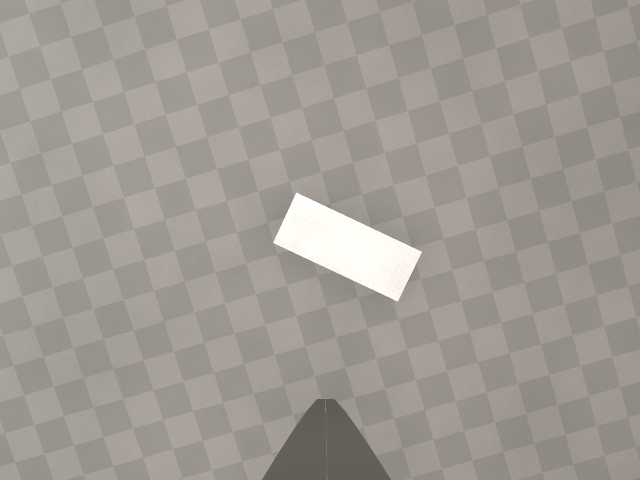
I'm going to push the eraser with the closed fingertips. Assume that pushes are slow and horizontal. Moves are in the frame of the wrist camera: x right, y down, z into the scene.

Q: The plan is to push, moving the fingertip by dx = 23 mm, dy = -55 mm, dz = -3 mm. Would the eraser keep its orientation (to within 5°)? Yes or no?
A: No
